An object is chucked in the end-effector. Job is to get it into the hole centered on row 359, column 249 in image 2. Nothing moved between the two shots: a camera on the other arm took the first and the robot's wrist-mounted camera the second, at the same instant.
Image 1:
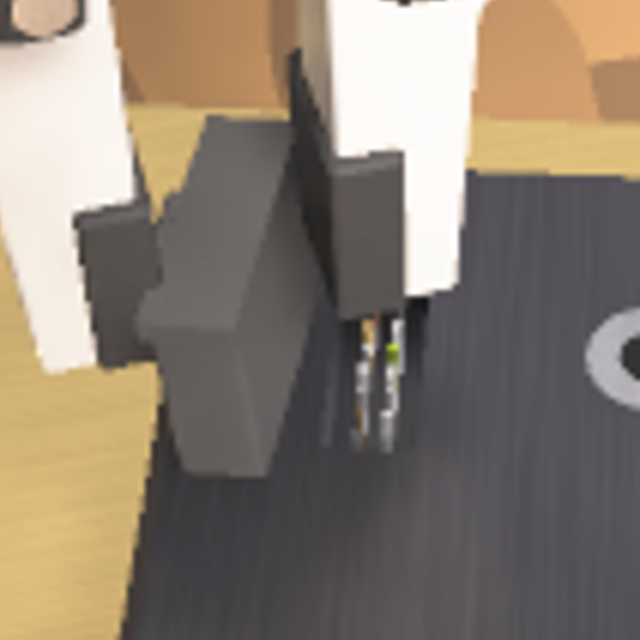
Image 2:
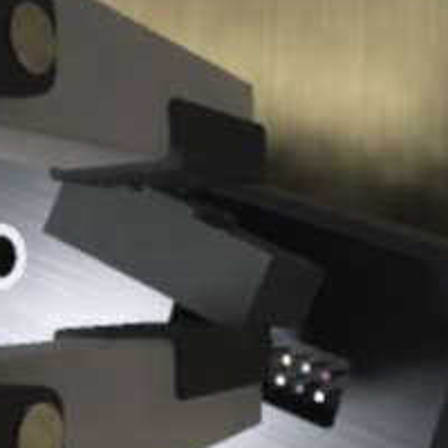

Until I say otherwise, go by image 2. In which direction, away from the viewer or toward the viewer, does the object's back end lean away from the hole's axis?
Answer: Toward

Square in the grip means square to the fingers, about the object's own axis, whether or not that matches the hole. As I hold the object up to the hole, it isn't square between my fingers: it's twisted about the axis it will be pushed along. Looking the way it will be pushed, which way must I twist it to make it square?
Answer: Counterclockwise

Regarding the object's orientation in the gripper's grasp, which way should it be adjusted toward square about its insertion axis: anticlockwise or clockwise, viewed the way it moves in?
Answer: Anticlockwise

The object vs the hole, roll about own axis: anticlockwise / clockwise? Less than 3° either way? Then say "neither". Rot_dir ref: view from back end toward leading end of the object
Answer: Clockwise

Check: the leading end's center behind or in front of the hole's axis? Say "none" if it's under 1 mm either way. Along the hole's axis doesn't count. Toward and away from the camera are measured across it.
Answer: Behind

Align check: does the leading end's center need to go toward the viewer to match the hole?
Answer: Yes

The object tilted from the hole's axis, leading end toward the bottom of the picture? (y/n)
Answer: Yes

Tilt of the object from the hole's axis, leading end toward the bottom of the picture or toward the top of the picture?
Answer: Down

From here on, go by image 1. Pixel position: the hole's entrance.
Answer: (378, 346)

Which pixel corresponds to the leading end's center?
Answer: (253, 377)

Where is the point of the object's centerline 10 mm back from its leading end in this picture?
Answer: (235, 294)

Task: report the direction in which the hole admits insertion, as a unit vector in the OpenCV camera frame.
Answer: [0.01, 0.60, 0.80]

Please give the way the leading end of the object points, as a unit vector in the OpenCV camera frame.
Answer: [0.09, 0.64, 0.76]

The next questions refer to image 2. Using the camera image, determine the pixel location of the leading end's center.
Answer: (226, 258)

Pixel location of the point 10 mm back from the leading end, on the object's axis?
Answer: (188, 250)

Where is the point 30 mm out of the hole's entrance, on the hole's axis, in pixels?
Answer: (98, 383)

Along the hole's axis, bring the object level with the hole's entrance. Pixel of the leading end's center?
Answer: (233, 259)

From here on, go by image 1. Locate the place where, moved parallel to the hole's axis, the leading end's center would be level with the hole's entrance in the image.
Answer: (254, 389)

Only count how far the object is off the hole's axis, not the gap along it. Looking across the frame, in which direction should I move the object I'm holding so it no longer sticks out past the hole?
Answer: To the right.
